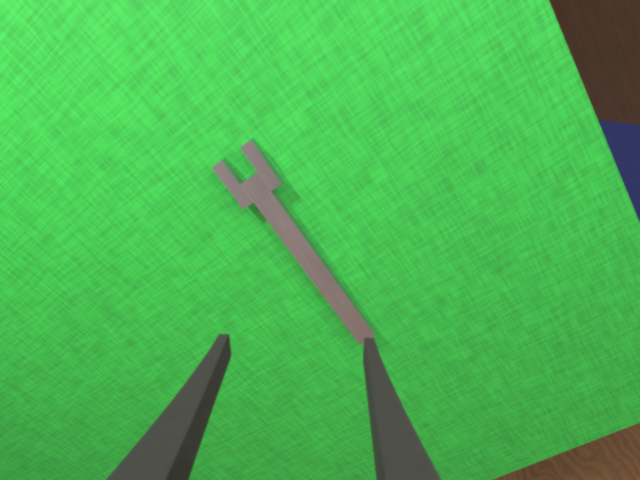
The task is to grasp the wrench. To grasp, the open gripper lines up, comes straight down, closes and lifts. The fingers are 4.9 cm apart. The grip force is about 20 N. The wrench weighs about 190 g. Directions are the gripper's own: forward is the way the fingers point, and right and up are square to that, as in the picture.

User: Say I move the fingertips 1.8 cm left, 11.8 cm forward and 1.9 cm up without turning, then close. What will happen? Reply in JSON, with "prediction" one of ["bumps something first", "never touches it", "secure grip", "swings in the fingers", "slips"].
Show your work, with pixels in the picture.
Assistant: Open fingertips: (246, 199) and (321, 200)
Their height above the table: 1.1 cm
Way in: clear.
Between the pads: nothing. They close 0.2 cm short of it.
Answer: {"prediction": "never touches it"}

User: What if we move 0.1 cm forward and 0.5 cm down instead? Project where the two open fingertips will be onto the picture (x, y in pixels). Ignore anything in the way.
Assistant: (232, 352) and (363, 356)

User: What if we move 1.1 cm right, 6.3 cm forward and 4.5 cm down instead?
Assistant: (283, 334) and (367, 336)

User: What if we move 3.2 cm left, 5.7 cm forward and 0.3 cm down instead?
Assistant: (198, 273) and (292, 276)

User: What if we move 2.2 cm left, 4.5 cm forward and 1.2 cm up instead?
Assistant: (206, 259) and (309, 261)

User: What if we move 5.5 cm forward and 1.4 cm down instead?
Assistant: (259, 295) and (352, 298)

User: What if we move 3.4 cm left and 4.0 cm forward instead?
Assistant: (181, 286) and (284, 288)

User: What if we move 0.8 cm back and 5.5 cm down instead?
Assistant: (237, 464) and (356, 468)

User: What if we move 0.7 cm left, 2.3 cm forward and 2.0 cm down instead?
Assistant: (231, 344) and (340, 347)
